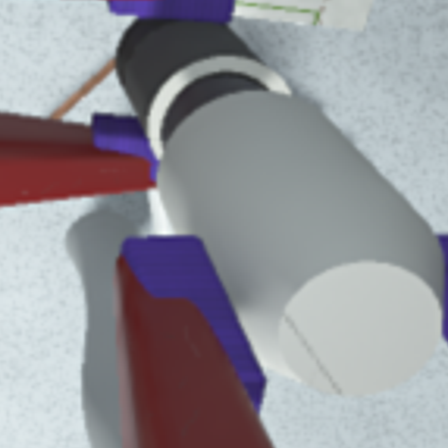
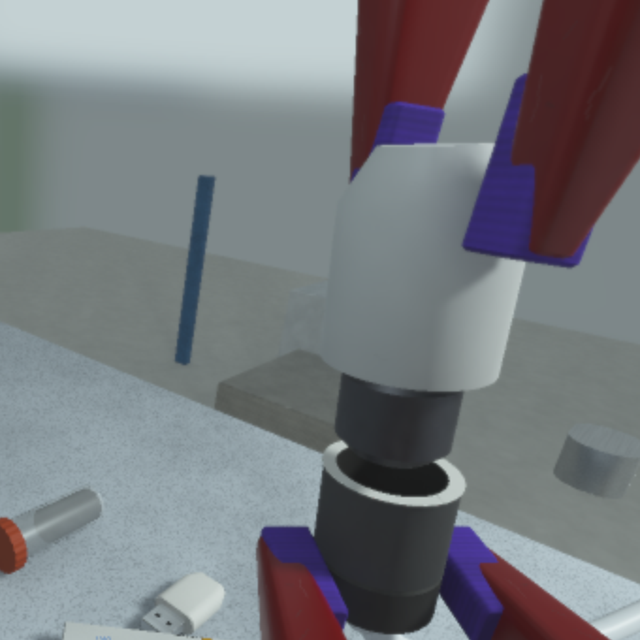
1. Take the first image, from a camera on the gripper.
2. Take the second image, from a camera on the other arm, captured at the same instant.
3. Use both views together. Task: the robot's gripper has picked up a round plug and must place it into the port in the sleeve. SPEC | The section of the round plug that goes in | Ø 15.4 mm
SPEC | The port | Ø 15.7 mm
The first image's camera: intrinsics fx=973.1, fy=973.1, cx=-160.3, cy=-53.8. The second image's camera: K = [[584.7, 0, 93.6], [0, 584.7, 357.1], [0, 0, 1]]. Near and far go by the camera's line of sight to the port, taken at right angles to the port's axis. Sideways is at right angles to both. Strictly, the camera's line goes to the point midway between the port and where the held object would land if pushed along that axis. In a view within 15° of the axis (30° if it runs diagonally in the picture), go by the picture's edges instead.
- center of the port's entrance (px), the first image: [221, 123]
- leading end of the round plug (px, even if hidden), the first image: [214, 122]
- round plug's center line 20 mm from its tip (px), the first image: [270, 202]
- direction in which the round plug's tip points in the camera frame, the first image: [0.06, -0.27, 0.96]
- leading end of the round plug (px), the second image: [388, 449]
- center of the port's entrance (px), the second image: [390, 468]
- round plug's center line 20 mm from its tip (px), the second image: [411, 318]
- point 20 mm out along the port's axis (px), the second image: [412, 345]
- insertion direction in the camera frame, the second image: [0.02, 0.94, 0.35]
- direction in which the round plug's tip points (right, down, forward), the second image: [0.02, 0.94, 0.35]
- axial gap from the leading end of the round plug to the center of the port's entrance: 5.0 mm
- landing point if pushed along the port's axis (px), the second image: [383, 478]
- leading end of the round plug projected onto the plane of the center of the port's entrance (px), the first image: [203, 106]

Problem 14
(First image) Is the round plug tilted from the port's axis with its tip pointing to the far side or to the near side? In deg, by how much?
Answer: 0°

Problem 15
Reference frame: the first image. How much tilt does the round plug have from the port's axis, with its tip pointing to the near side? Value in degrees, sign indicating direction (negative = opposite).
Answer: 0

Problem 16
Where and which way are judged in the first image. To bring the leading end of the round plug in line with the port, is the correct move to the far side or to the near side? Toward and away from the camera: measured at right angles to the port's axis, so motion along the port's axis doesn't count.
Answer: far side

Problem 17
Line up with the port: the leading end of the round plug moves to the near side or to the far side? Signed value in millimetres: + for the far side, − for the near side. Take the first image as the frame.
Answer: +3.6

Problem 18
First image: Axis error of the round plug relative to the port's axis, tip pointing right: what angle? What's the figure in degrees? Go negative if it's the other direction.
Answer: 0
